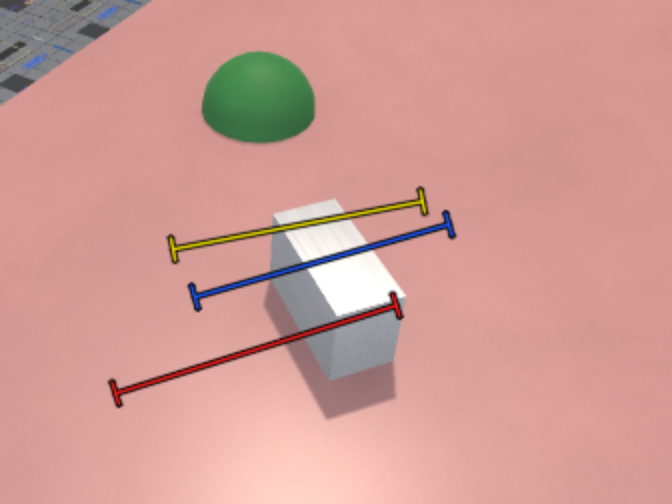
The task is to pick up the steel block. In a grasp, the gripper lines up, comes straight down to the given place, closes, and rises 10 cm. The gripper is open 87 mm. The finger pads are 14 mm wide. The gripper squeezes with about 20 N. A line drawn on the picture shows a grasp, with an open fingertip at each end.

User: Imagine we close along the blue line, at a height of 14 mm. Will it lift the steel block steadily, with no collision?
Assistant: Yes
